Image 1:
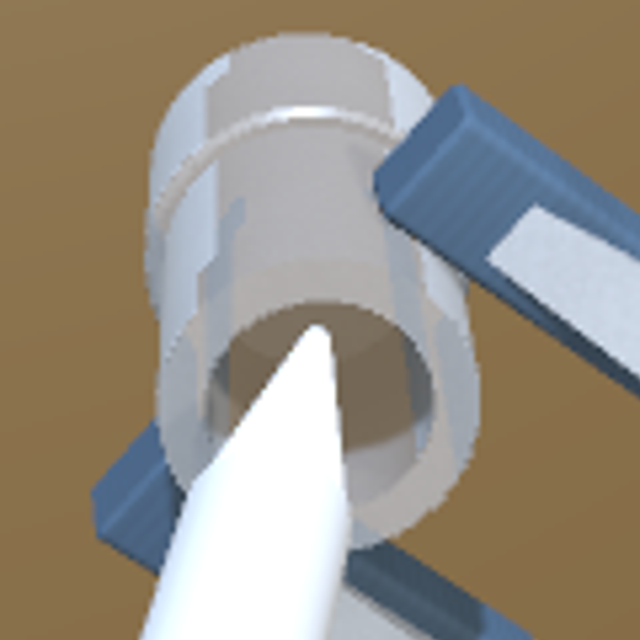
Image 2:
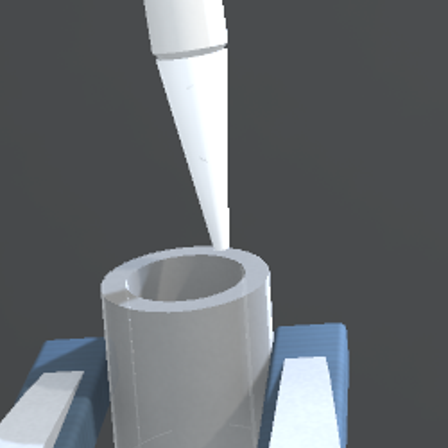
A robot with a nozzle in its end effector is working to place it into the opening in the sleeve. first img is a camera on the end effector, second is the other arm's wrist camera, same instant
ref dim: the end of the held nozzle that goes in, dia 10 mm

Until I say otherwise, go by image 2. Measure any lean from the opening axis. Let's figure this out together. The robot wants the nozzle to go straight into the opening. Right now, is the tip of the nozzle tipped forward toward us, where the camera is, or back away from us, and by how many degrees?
Forward toward us, 6 degrees.

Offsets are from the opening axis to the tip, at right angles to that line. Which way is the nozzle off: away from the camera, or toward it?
away

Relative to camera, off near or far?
Far

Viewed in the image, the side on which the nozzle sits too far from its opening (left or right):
Right

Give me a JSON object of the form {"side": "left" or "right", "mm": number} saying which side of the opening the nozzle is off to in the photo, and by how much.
{"side": "right", "mm": 5.2}

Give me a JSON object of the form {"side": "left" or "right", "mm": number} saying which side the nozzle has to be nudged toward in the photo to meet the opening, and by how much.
{"side": "left", "mm": 5.2}

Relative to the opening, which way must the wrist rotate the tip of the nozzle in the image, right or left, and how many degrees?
Left, 5 degrees
